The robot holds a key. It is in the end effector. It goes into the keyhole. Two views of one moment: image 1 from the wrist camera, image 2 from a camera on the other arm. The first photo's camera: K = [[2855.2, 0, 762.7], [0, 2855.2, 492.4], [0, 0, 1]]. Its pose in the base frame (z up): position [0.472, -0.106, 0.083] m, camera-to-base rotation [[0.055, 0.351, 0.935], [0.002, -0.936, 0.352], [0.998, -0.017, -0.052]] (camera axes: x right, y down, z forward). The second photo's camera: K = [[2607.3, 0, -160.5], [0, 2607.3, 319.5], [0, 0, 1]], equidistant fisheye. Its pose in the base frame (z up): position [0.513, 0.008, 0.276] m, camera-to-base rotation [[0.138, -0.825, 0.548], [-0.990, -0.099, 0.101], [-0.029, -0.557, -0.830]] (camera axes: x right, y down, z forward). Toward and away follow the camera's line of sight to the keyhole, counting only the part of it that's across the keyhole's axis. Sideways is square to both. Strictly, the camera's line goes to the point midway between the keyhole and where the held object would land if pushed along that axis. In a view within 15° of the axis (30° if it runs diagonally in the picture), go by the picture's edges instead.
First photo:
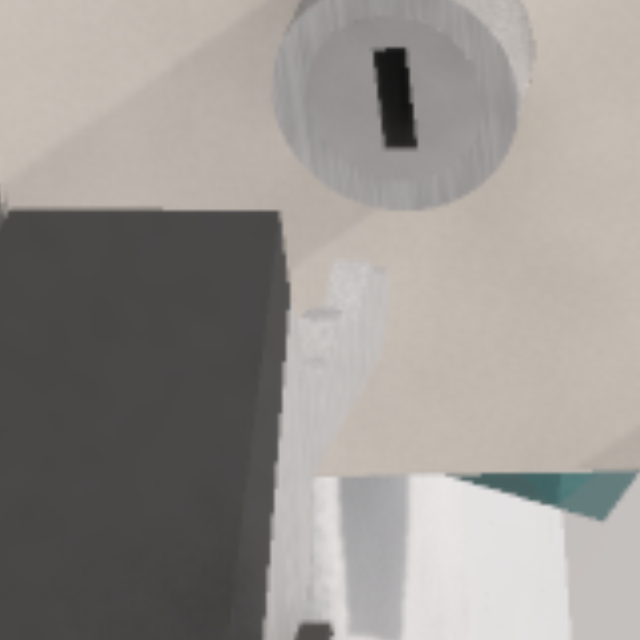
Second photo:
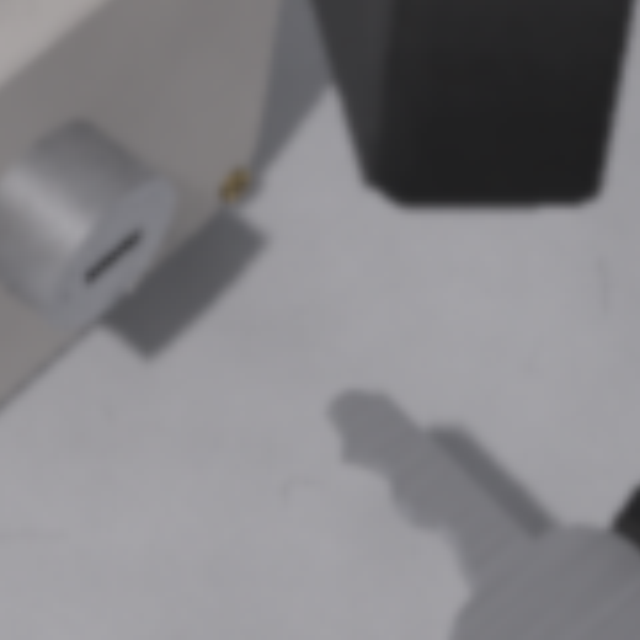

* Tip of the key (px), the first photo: (371, 284)
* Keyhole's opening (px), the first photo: (395, 99)
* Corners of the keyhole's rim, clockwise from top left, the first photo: (372, 48), (406, 47), (417, 148), (384, 149)
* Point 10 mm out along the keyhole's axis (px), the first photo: (377, 149)
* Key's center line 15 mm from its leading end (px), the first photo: (321, 366)
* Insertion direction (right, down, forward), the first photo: [0.04, -0.52, 0.85]
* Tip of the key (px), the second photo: (336, 401)
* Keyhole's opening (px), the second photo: (113, 256)
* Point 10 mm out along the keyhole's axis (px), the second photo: (180, 309)
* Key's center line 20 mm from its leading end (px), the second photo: (466, 533)
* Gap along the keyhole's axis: 0.031 m
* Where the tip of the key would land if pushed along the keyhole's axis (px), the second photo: (123, 235)
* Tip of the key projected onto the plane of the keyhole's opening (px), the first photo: (427, 114)
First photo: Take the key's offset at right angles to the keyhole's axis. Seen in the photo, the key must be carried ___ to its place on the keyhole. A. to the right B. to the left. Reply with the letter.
B
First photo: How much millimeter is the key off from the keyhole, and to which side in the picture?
3 mm to the right
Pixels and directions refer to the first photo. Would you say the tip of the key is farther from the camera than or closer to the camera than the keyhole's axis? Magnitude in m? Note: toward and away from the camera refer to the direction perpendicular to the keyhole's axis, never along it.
0.000 m
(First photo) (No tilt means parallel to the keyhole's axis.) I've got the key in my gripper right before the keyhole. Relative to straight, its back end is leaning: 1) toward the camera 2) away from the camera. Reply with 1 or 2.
1
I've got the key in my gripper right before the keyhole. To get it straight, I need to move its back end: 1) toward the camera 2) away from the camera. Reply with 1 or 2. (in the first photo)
2
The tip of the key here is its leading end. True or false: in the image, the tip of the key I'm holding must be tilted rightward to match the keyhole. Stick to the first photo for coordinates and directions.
False
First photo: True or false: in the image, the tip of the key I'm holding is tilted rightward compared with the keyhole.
True
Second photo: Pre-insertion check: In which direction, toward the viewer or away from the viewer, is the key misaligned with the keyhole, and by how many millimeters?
Toward the viewer, 1 mm
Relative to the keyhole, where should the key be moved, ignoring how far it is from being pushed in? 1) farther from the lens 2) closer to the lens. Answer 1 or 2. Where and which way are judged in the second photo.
1
